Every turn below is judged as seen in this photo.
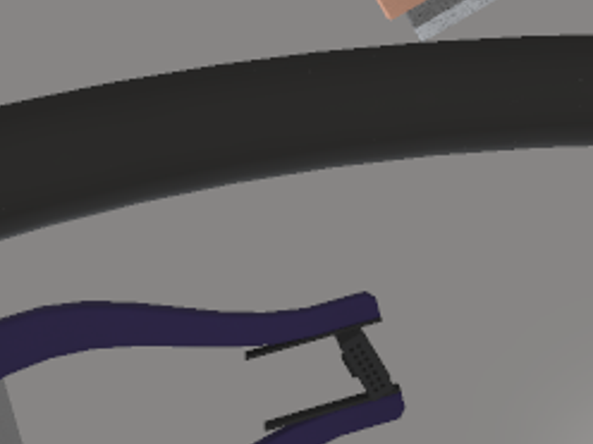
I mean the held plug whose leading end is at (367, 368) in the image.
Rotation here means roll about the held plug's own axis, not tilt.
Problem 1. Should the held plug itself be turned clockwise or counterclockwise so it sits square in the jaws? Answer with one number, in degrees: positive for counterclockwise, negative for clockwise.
-16
